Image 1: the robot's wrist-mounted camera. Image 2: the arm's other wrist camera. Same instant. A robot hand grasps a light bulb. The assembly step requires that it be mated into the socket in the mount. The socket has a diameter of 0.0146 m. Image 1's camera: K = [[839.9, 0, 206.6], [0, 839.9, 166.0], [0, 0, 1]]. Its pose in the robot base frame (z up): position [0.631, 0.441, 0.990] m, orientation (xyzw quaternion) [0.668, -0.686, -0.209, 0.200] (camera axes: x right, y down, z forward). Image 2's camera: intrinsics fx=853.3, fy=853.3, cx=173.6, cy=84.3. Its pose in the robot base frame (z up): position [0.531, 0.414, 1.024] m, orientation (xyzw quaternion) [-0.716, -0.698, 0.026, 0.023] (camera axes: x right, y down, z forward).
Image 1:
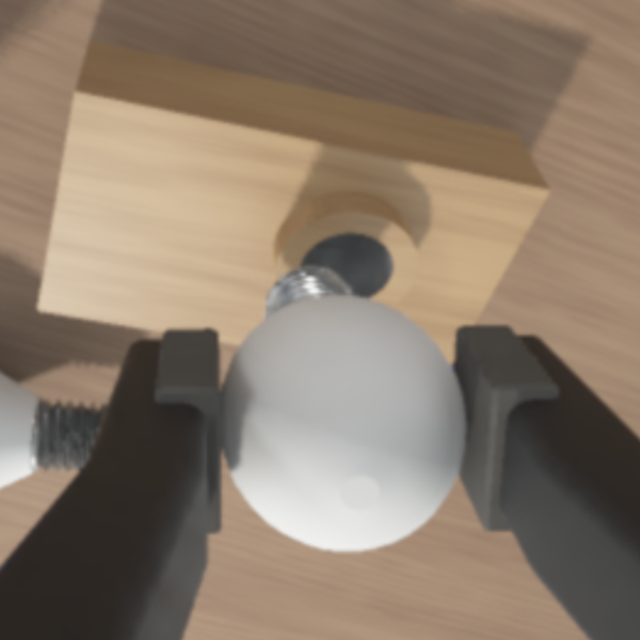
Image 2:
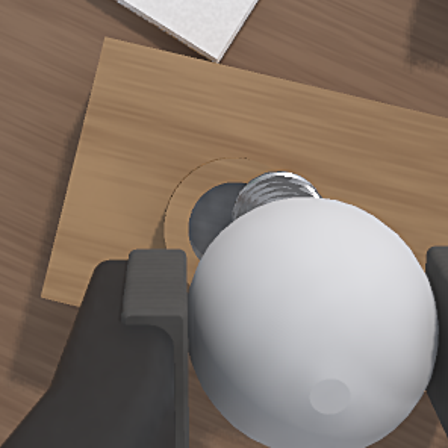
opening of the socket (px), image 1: [346, 269]
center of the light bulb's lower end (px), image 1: [309, 306]
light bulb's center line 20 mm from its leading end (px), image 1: [326, 371]
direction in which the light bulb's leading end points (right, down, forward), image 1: [0.00, -0.26, 0.97]
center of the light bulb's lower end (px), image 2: [278, 212]
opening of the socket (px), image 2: [235, 229]
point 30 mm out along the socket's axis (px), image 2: [251, 254]
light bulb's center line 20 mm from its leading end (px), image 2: [296, 276]
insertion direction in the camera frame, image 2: [0.01, 0.07, 1.00]
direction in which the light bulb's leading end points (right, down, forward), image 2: [0.00, -0.26, 0.97]
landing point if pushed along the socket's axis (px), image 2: [274, 210]
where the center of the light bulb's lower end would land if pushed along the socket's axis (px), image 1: [306, 284]
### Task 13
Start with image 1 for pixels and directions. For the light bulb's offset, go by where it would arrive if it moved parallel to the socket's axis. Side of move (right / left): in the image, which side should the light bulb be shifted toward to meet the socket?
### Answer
Right
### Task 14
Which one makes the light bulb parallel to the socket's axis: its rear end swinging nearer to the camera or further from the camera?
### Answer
further
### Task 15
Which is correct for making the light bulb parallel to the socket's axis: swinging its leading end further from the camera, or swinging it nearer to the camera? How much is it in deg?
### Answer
18° nearer
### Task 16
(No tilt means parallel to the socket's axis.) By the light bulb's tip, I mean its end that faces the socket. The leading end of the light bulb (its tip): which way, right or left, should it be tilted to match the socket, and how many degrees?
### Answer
Right, 4°
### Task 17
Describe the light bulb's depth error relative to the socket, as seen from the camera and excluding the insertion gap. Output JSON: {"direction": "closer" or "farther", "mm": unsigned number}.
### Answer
{"direction": "farther", "mm": 1.6}
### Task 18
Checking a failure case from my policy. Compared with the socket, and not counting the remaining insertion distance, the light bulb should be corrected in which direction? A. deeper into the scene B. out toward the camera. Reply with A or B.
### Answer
B
